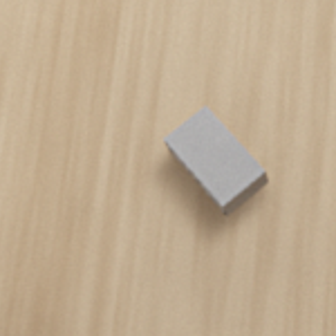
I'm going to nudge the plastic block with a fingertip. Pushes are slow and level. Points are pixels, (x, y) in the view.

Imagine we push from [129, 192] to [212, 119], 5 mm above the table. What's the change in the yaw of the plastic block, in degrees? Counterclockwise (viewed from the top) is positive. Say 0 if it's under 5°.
-62
